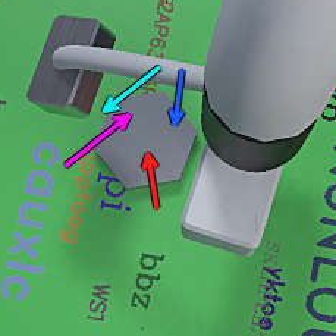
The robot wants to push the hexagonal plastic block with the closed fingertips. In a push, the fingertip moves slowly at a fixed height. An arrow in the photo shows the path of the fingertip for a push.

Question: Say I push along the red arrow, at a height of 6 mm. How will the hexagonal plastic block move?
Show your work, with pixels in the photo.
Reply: The push goes from (156, 207) to (148, 155).
In the photo, it goes mostly up.
The center of mass is at (145, 141).
The push's line passes through the center of mass.
Pushing up, through the center of mass, slides it with almost no turn.
Answer: It slides along with almost no turn.
